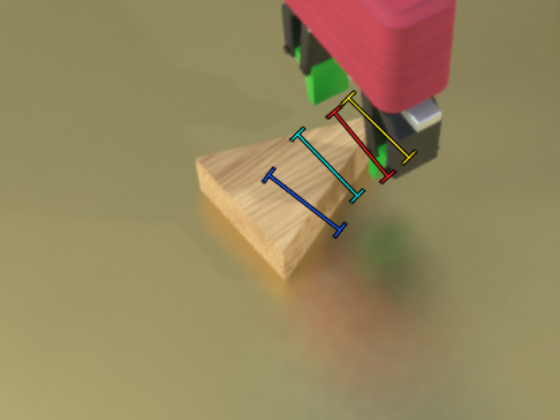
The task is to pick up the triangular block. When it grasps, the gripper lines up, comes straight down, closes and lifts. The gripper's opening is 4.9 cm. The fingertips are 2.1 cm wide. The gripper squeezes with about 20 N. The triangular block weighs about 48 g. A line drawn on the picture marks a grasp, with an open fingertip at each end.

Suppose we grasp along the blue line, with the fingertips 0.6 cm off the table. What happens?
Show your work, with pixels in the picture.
Open fingertips: (268, 175) and (340, 230)
Way in: a finger hits the triangular block at (243, 157).
Answer: A finger hits the triangular block on the way in.
